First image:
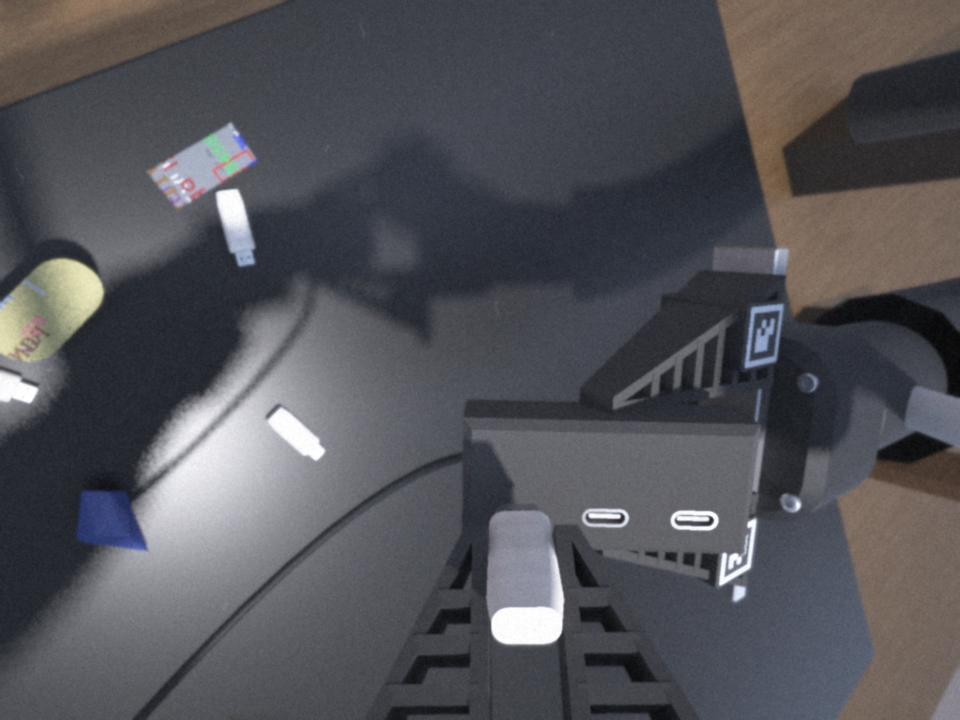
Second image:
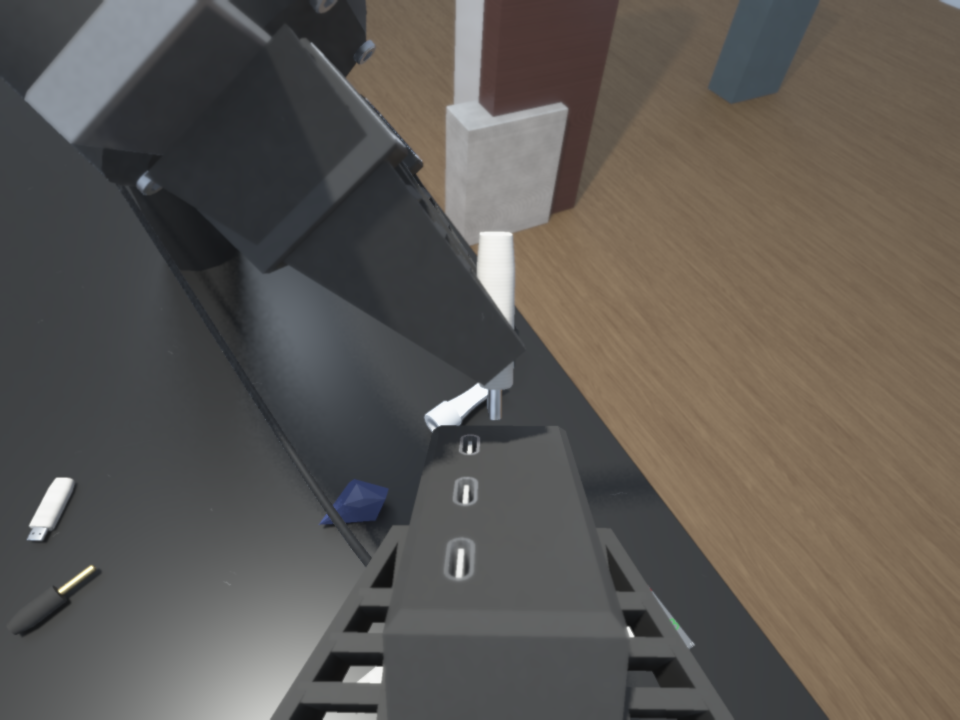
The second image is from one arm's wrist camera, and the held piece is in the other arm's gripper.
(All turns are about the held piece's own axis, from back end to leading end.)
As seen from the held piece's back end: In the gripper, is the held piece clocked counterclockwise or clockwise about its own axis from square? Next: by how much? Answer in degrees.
0°

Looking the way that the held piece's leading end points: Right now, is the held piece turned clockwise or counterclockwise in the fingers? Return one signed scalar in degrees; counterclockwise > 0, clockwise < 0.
0
